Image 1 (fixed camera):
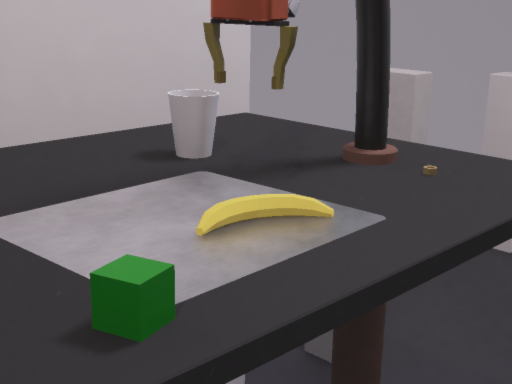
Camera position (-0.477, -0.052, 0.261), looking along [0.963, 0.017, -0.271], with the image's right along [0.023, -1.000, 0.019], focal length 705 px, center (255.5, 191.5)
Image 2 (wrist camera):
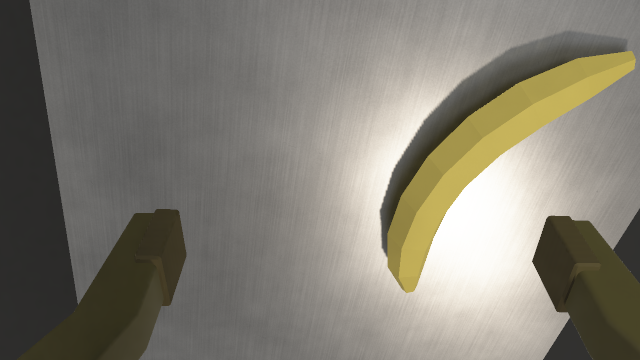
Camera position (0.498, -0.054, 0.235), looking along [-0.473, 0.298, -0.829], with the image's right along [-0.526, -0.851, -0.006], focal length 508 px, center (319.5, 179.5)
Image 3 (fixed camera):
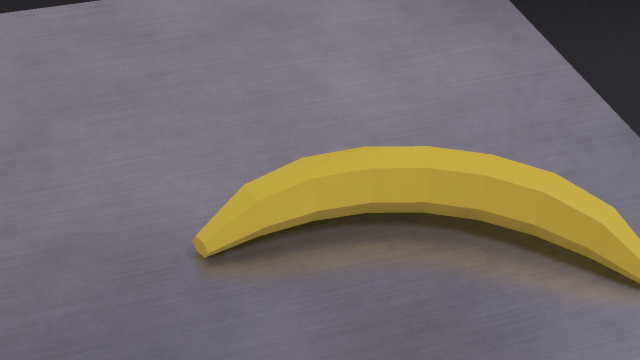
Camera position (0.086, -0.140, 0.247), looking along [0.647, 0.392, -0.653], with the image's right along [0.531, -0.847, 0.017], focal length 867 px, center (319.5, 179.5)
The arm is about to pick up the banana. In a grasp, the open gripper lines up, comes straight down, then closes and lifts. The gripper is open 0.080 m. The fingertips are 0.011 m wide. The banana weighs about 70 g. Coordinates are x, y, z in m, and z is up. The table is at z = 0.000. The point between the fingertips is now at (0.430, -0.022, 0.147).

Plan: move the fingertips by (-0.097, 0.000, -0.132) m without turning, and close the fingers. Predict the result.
It slips out of the fingers as they lift.

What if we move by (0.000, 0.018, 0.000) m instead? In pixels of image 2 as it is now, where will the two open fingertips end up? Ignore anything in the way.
(123, 264) and (462, 269)
